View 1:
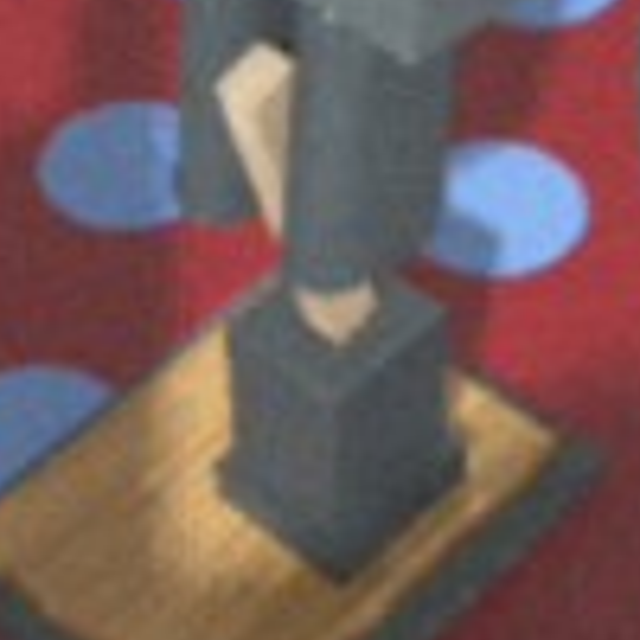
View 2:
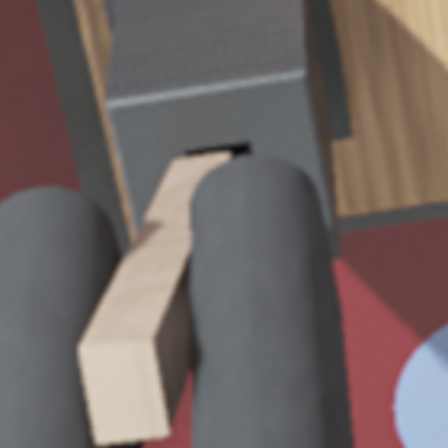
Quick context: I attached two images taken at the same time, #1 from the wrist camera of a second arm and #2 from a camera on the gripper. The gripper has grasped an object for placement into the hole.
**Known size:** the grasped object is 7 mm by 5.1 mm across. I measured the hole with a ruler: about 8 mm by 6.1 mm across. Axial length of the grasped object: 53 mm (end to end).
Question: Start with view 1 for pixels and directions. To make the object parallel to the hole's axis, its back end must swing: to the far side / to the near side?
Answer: Far side
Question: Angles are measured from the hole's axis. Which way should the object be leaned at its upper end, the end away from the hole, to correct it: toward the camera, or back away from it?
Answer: Back away from it
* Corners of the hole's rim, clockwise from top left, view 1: (293, 320), (336, 284), (373, 308), (330, 344)
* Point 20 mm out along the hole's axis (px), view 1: (329, 199)
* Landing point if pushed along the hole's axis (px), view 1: (342, 320)
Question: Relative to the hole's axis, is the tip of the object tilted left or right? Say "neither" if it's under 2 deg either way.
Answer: Right
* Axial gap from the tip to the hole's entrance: 1.3 mm
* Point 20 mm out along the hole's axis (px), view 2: (223, 303)
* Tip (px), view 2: (208, 193)
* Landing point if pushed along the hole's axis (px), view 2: (208, 186)
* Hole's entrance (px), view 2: (225, 184)
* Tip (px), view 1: (342, 313)
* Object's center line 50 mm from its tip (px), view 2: (130, 376)
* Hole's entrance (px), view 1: (333, 314)
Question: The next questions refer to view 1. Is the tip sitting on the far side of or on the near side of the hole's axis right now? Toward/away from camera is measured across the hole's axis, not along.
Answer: Near side
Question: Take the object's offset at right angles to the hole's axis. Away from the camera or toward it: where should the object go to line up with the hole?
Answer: Away from it
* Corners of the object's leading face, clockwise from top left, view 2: (174, 160), (229, 152), (242, 225), (187, 233)
